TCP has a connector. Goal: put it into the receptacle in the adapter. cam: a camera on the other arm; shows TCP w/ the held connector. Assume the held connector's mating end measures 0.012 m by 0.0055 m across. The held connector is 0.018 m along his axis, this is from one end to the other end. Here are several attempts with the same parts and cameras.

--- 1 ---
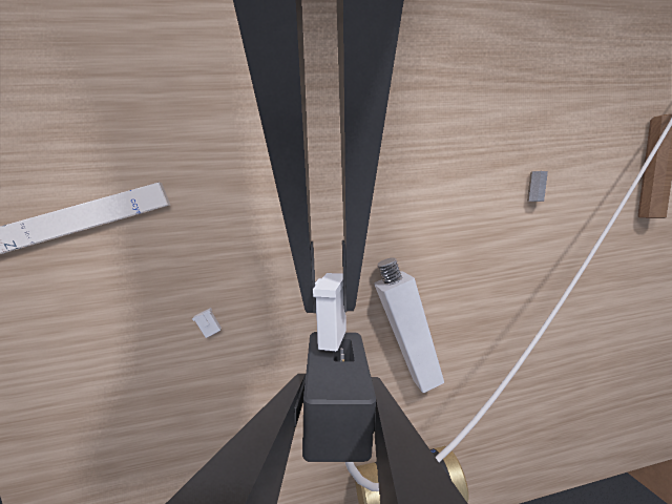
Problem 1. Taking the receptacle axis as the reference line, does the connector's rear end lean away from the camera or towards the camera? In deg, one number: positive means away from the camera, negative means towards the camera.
-1.4

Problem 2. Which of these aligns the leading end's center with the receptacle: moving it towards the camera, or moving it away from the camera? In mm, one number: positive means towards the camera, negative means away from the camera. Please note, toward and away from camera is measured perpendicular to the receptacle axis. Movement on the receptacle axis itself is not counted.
-0.2

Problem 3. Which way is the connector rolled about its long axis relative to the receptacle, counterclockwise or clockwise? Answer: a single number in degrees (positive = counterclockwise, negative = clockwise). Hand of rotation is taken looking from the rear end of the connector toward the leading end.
-15.8

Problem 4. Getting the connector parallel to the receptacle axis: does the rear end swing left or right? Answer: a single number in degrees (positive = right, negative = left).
4.0

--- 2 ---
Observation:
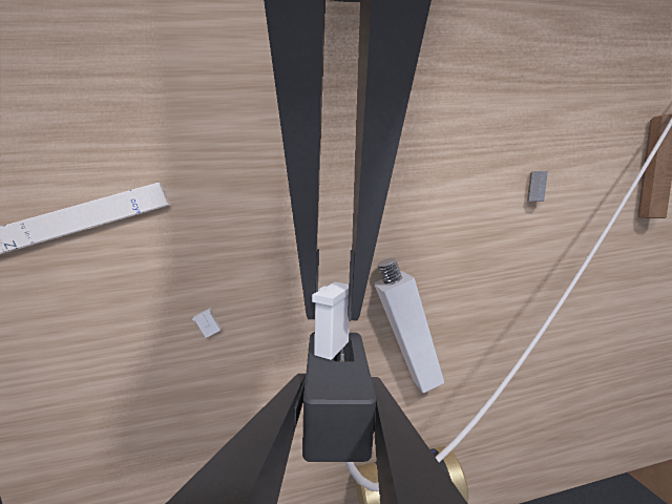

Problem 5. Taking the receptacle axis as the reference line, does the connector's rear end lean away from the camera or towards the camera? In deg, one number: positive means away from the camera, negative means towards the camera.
1.2

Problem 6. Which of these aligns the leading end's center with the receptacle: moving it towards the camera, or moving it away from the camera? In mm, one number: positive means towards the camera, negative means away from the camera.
-0.1

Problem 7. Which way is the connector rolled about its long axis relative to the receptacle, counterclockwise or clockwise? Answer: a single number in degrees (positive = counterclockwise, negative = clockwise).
-28.2

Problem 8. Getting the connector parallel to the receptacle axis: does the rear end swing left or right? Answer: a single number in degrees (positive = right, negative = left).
0.5

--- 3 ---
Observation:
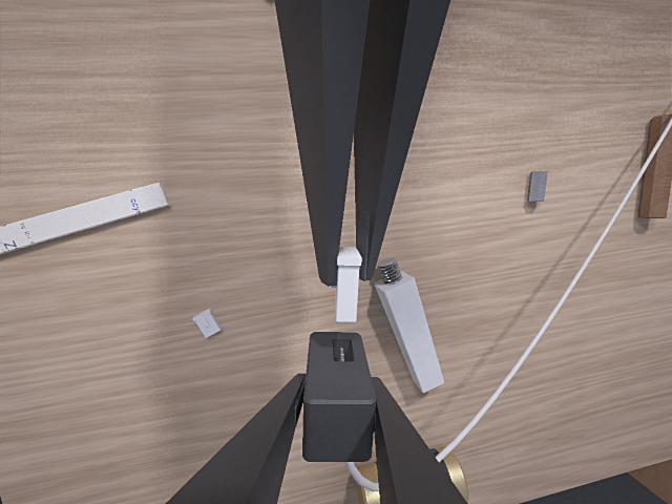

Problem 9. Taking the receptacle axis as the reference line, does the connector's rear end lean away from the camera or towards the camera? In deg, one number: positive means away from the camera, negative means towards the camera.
0.0

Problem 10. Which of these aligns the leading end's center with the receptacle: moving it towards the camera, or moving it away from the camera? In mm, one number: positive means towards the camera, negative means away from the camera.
0.0

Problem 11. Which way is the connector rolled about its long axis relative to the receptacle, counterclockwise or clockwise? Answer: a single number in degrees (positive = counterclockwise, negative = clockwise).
0.0

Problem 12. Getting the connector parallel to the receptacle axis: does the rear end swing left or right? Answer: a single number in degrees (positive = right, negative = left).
0.0

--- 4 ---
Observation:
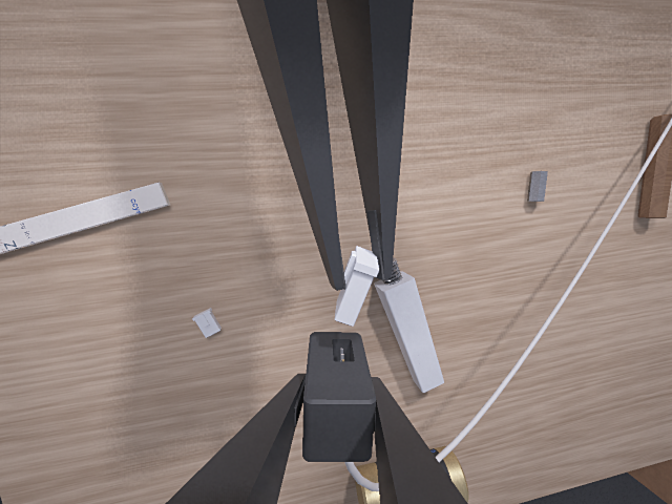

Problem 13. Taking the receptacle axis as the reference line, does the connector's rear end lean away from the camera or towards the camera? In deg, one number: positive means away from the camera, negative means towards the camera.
-6.0

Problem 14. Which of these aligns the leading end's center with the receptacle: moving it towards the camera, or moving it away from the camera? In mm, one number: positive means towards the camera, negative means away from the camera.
0.1

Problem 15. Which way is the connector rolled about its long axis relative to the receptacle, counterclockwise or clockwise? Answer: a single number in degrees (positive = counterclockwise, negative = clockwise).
-4.6

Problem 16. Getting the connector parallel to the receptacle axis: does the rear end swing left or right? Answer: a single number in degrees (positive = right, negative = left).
-16.9

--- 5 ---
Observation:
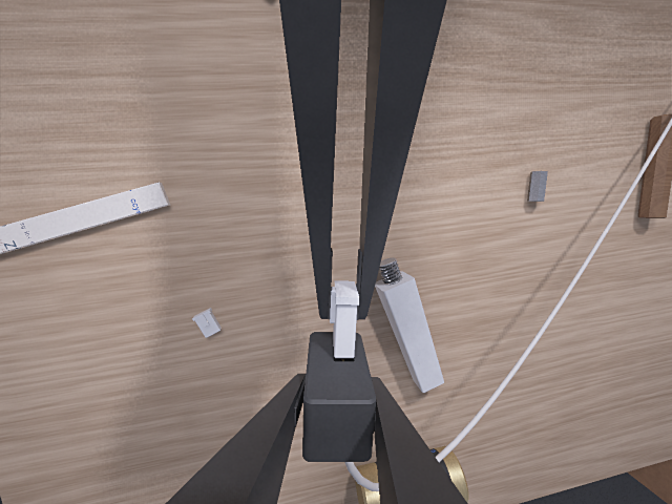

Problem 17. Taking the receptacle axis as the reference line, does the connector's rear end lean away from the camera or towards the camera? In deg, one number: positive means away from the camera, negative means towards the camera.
0.0

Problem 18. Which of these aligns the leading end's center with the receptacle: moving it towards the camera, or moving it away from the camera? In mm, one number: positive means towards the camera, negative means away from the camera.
0.0

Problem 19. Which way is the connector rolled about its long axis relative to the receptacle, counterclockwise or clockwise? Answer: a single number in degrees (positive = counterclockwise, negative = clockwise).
0.0

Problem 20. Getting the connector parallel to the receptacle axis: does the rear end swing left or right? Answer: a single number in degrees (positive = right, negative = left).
0.0

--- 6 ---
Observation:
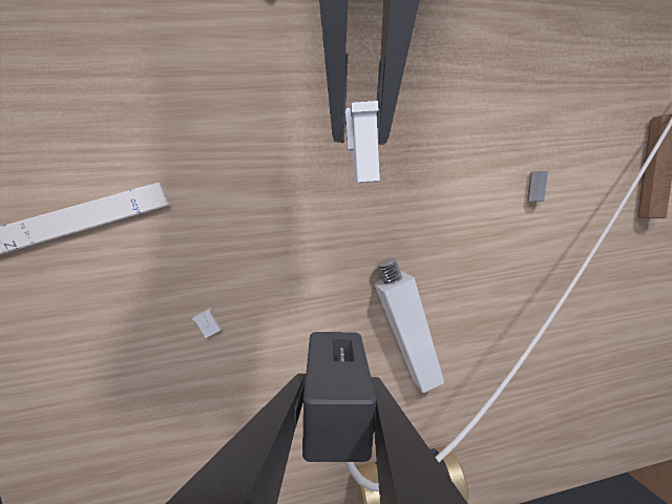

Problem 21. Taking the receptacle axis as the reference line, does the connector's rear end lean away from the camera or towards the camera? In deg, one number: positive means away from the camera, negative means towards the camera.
-1.2

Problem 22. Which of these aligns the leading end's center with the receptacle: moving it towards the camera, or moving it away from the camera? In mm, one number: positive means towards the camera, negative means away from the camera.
0.3

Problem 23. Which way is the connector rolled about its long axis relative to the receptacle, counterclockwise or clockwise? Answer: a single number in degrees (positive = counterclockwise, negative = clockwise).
-1.6

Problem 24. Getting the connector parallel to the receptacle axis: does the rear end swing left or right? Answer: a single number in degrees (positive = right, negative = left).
6.8

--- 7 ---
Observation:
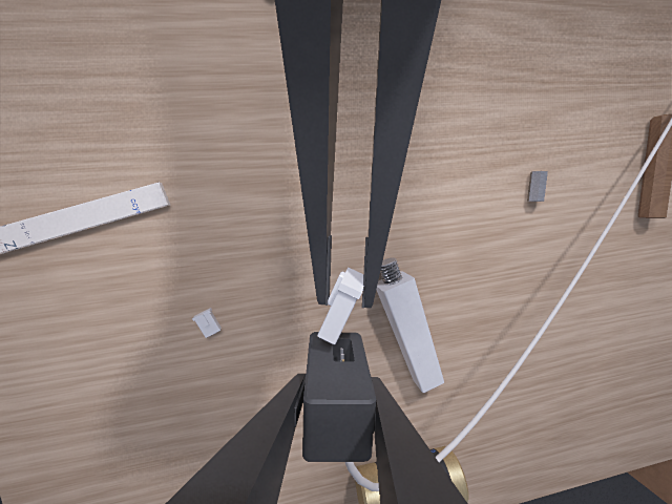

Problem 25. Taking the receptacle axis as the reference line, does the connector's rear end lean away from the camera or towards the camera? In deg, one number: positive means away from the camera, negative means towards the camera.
-5.8

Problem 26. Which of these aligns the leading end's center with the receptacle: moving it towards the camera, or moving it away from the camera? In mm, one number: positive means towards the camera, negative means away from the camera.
1.9

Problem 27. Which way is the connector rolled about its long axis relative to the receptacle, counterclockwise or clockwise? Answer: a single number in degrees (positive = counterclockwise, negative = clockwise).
-11.7

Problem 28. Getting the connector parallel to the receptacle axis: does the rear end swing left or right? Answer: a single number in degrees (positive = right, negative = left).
-20.4

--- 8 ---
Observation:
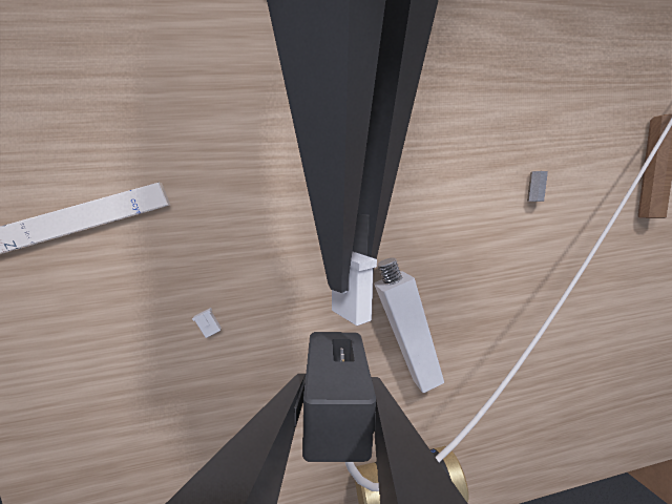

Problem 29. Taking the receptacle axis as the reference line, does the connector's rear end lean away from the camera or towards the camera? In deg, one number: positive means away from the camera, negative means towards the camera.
-2.4

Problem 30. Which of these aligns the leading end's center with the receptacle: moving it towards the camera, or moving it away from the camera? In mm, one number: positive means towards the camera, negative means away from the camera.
1.0

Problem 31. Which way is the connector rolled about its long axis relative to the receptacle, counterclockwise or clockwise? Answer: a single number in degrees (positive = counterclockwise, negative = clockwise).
33.9

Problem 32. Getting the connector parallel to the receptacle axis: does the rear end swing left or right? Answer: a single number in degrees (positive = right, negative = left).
2.1
